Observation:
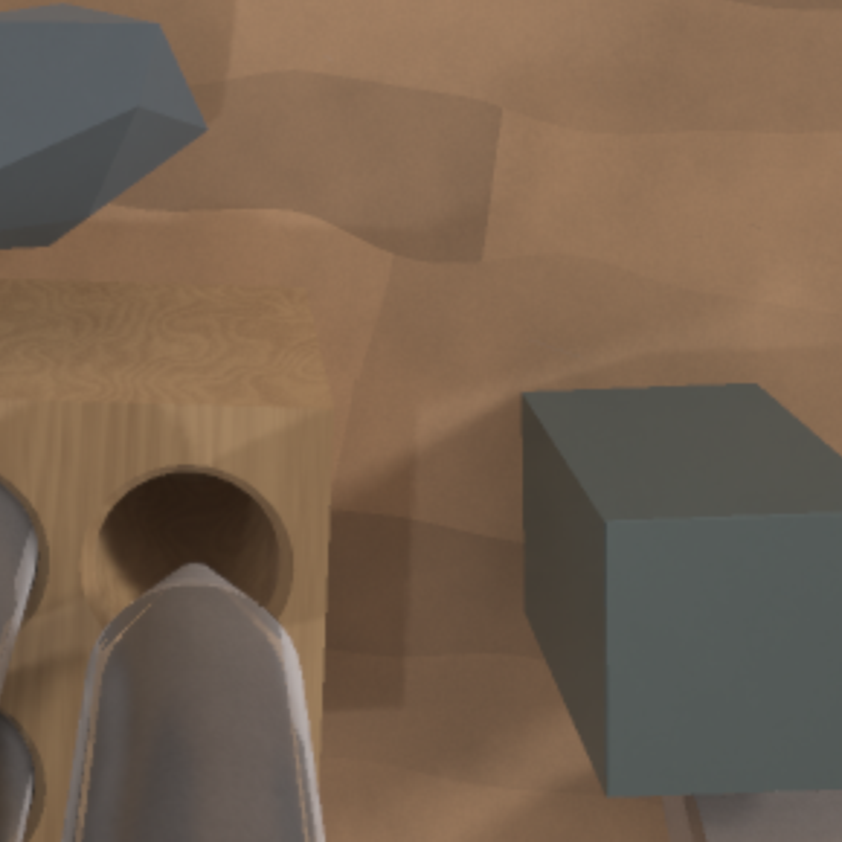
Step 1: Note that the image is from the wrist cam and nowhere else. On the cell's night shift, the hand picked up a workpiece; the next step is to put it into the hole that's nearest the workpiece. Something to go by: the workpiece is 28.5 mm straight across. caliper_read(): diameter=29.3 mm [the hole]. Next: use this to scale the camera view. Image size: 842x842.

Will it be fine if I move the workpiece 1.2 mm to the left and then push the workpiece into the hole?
Yes. It's already straight, so go ahead.
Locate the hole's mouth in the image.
[186, 567]
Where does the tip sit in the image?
[194, 585]
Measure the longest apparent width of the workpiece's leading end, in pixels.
47
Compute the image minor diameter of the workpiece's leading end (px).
44
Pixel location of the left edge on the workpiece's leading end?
[170, 585]
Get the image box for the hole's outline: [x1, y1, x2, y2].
[93, 477, 280, 655]
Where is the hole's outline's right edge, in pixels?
[280, 571]
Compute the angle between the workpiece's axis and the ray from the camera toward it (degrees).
29
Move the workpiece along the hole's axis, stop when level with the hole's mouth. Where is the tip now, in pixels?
[194, 564]
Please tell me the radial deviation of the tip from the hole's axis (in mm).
1.3
